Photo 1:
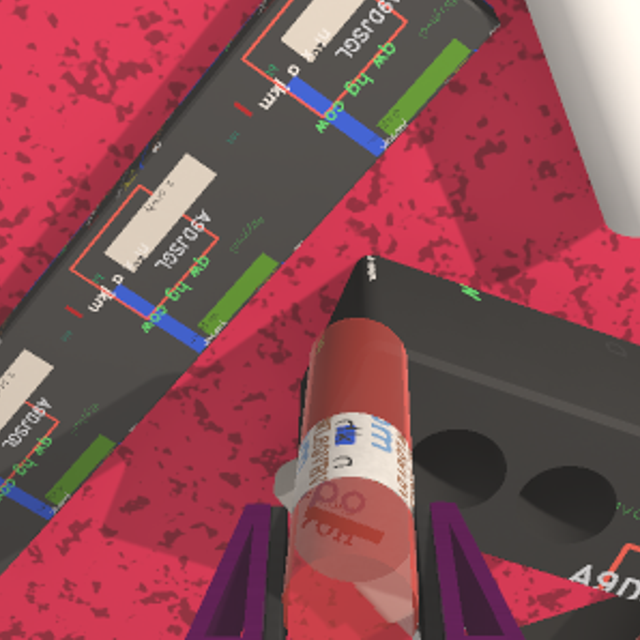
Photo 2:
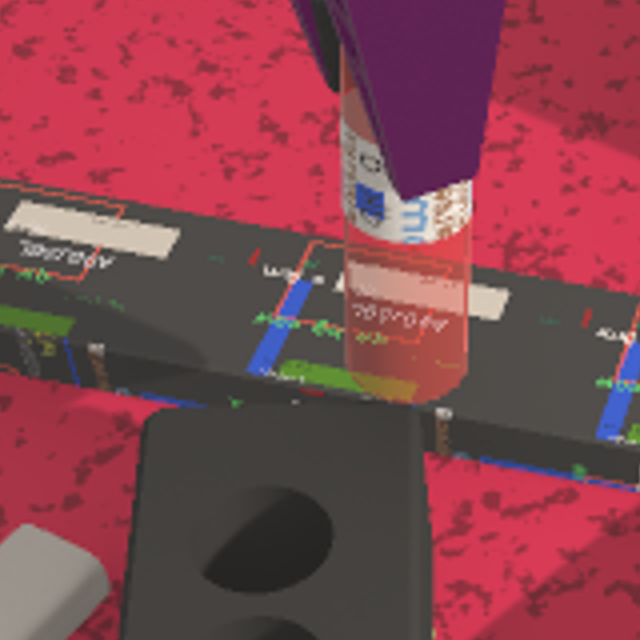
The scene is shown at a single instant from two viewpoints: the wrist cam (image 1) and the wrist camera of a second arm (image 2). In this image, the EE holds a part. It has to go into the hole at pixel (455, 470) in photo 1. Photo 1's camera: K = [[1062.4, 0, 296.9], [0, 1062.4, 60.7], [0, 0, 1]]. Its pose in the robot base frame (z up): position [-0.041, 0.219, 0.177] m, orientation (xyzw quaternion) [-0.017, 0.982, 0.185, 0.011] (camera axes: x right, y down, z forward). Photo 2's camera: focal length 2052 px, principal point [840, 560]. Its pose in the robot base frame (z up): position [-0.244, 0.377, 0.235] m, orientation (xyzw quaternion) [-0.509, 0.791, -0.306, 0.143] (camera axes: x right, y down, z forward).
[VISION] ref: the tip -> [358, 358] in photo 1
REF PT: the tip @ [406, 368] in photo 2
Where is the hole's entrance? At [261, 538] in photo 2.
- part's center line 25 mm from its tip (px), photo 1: [355, 452]
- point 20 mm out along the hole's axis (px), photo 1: [469, 560]
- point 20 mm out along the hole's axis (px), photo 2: [239, 432]
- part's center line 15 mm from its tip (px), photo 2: [407, 281]
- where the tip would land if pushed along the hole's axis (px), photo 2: [409, 387]
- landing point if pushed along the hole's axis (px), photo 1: [358, 343]
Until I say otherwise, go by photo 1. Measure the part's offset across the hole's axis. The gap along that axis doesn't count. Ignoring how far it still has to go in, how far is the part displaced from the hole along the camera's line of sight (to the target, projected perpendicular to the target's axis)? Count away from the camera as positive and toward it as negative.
-28.2 mm
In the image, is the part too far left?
Yes
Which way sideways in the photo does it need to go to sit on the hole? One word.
right
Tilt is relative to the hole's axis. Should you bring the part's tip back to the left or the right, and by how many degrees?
The left, 2°
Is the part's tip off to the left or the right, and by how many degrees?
The right, 2°
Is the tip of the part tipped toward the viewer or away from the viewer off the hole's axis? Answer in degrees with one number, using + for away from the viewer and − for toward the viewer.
+6
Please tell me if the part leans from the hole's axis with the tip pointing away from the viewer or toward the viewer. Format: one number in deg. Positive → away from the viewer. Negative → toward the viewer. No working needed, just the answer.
+6
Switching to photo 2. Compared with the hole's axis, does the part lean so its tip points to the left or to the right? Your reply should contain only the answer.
left
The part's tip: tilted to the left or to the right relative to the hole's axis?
left
